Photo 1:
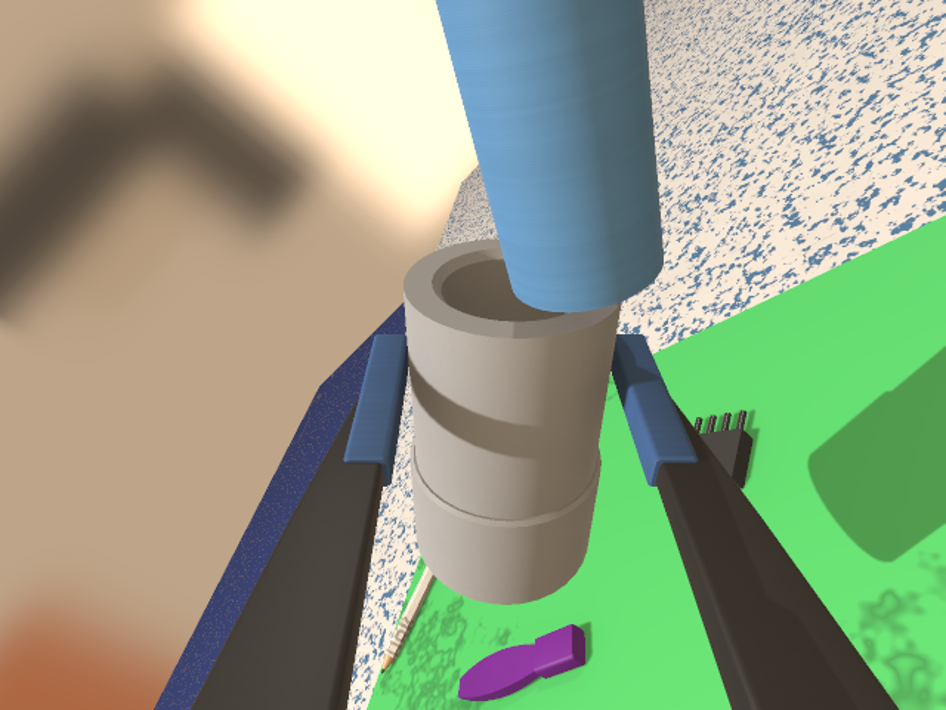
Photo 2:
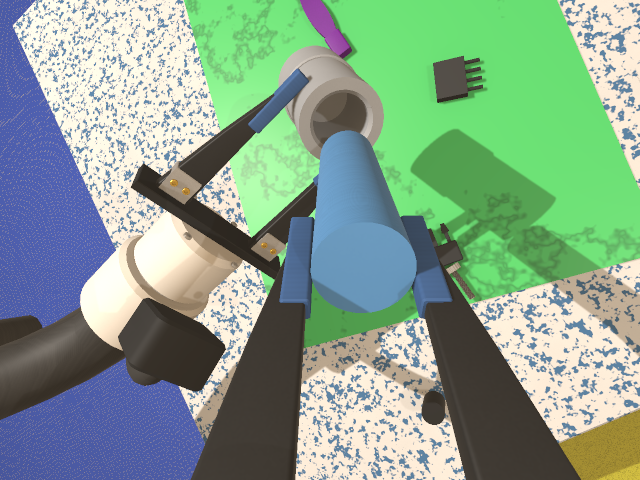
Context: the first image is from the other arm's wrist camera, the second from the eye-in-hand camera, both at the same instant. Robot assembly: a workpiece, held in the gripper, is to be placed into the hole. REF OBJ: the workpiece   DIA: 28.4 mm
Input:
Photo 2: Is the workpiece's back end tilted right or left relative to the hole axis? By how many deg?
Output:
Left, 13°

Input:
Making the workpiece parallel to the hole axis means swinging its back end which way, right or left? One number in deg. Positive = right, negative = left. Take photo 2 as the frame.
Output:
13

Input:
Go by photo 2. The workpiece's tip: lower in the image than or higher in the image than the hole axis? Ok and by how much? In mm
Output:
Lower, 16.1 mm

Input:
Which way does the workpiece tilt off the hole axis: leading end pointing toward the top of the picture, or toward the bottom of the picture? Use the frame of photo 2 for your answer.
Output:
Down

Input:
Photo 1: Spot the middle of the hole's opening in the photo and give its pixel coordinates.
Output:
(512, 280)

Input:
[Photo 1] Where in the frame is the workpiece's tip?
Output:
(584, 267)

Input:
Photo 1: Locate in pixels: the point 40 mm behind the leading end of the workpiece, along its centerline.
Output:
(544, 36)

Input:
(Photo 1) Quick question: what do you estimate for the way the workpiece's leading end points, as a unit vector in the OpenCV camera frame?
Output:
[0.26, 0.77, 0.58]

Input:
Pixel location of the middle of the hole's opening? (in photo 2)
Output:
(341, 123)

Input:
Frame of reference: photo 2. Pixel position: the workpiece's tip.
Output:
(347, 157)

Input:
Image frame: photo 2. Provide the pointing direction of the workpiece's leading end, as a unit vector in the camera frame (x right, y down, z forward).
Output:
[0.02, -0.45, 0.89]

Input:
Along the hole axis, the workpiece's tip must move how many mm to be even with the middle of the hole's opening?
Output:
7.6 mm

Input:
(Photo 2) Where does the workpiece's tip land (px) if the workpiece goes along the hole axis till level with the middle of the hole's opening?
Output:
(343, 152)

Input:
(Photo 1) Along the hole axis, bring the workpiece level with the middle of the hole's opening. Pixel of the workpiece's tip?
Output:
(580, 303)

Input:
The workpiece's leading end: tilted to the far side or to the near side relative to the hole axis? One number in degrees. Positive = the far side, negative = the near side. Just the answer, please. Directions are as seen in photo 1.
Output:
6

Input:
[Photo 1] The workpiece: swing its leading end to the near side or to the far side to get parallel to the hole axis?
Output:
Near side
